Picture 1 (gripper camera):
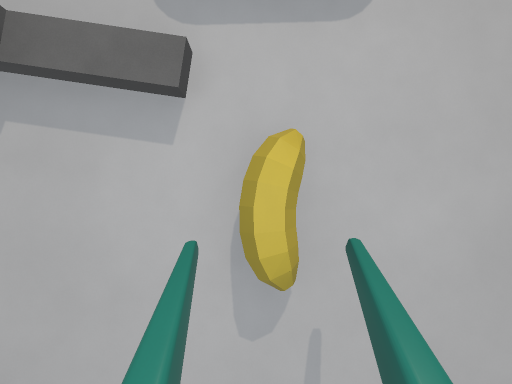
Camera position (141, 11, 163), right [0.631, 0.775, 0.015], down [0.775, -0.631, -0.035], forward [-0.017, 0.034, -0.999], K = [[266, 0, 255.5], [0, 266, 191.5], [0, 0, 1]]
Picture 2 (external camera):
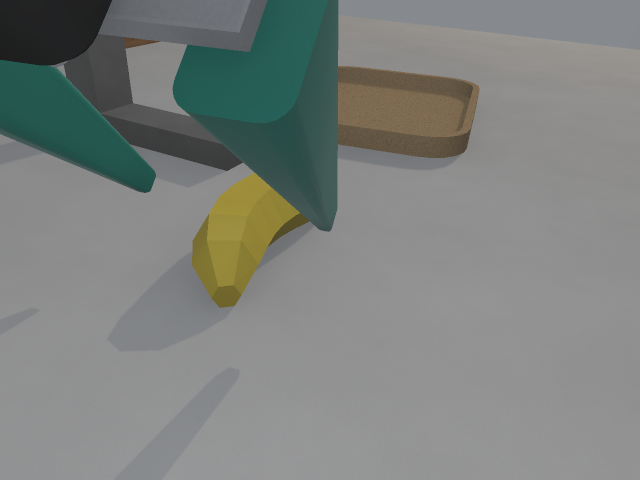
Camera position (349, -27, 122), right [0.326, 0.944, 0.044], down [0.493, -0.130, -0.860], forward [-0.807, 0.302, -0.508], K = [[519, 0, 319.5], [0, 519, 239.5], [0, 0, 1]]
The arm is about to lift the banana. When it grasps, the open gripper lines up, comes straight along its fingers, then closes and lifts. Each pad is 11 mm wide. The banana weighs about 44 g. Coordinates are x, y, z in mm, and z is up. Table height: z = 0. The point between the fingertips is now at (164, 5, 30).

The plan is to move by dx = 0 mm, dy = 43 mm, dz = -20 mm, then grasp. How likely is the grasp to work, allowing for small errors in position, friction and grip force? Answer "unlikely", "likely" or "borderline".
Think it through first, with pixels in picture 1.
Open fingertips: (263, 191) and (391, 190)
Their height above the table: 10 mm
Way in: a finger hits the banana at (259, 236).
Answer: unlikely
